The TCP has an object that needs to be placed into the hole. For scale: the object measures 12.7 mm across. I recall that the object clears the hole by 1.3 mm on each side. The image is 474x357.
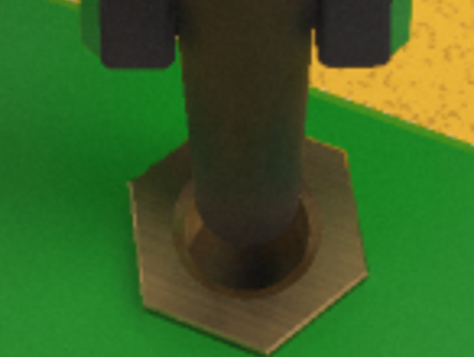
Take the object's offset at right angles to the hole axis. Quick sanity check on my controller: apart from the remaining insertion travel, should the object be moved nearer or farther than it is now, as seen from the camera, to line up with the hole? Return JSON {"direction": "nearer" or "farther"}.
{"direction": "nearer"}
